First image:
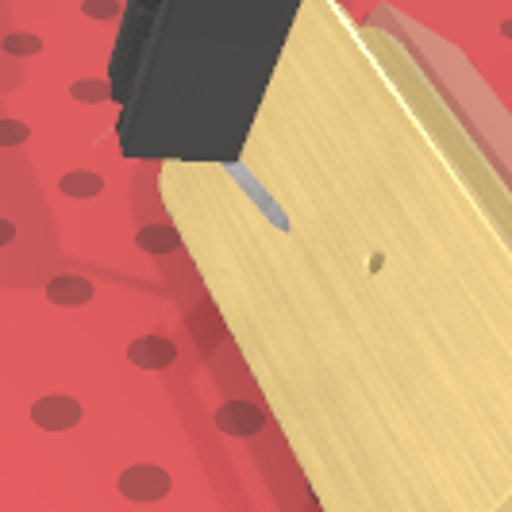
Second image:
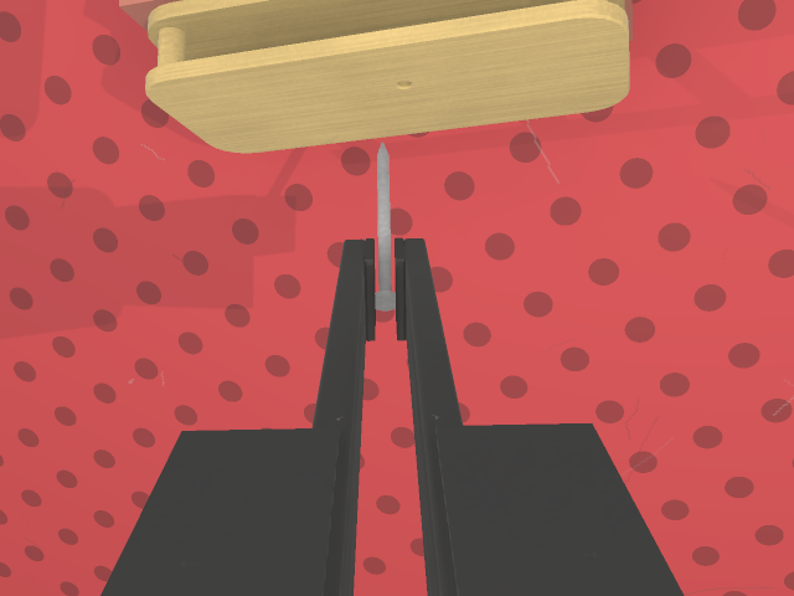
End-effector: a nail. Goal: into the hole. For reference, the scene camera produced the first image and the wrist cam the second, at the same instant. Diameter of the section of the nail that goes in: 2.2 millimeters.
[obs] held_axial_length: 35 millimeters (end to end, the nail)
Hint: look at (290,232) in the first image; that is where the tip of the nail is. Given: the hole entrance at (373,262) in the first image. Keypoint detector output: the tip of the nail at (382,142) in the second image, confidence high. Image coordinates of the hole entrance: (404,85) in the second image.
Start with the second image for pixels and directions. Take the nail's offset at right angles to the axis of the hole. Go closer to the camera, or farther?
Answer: Closer.
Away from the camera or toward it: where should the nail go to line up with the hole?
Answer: Toward it
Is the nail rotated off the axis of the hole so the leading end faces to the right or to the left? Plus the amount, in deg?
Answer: 0°
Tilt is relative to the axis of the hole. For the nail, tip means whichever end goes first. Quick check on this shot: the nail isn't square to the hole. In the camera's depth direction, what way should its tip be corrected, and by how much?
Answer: Toward the camera, 20°
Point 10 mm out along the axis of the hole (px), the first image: (319,236)
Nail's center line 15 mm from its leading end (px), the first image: (238,170)
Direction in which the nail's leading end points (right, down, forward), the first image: [0.38, 0.46, 0.81]
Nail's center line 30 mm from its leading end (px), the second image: (385,277)
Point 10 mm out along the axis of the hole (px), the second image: (405,136)
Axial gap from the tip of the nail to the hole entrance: 9.1 mm
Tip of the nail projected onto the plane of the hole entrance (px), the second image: (381,97)
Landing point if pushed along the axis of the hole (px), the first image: (339,255)
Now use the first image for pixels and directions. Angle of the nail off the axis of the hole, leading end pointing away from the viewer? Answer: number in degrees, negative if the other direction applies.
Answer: 13
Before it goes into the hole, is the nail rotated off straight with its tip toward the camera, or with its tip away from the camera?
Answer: It's rotated with its tip away from the camera.
